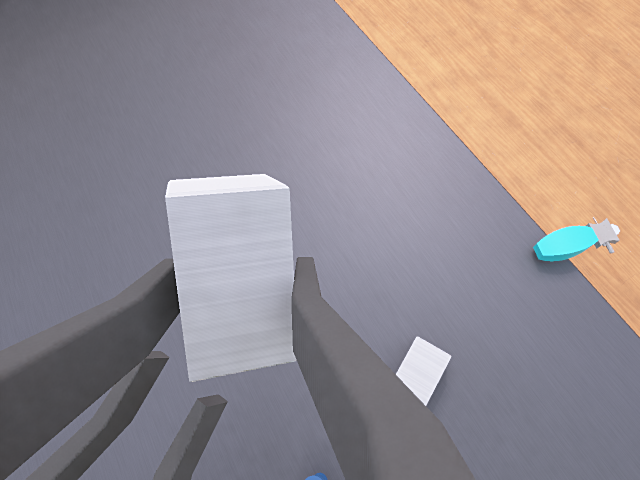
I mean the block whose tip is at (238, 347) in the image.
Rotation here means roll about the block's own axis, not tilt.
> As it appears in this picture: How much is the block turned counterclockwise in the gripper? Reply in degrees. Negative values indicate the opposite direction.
+17.4

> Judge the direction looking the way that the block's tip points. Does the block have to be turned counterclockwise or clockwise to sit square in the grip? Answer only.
clockwise

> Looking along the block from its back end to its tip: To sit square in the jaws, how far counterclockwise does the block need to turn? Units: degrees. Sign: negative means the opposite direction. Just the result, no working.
-17.4
